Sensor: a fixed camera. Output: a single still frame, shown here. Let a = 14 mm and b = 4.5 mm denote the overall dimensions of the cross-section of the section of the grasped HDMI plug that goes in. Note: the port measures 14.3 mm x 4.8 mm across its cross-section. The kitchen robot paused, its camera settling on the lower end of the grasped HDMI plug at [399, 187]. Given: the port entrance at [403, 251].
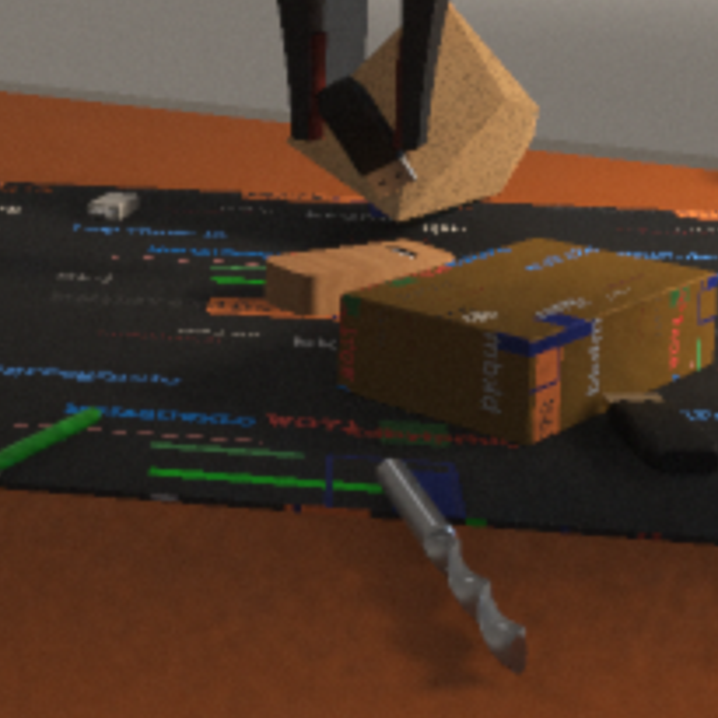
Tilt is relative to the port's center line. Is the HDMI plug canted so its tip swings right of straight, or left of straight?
Right
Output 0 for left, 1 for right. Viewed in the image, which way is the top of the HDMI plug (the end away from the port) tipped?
0
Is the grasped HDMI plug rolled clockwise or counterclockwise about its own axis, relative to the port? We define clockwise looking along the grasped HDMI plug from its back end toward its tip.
counterclockwise
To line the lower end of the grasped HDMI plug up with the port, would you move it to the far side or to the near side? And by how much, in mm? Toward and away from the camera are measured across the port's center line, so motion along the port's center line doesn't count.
Can't tell exactly from this view: somewhere between 12.0 mm to the near side and 8.0 mm to the far side. A closer look or another angle would help.
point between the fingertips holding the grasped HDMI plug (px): [358, 143]
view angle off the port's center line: 77°
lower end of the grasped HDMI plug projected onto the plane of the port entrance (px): [397, 248]
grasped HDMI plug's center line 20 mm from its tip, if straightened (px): [400, 127]
